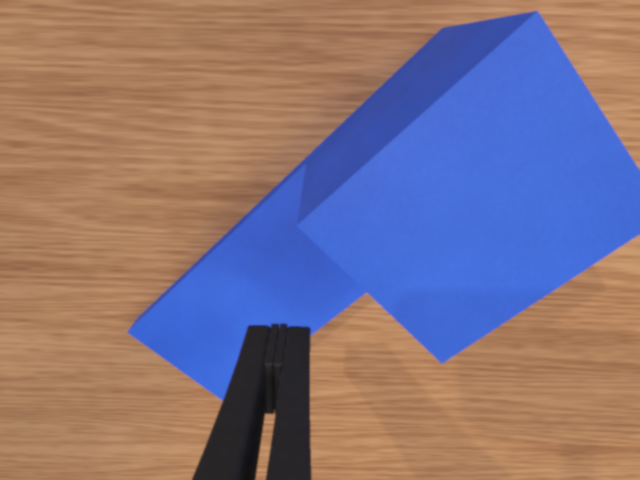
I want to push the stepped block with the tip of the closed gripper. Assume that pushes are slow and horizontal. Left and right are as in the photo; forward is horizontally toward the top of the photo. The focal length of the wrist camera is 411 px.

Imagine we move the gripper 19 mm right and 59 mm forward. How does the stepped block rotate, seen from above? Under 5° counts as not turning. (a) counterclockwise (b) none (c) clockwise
c

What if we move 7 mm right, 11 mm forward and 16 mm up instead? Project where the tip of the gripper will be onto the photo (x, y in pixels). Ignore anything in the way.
(300, 354)

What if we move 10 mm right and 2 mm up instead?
(316, 352)
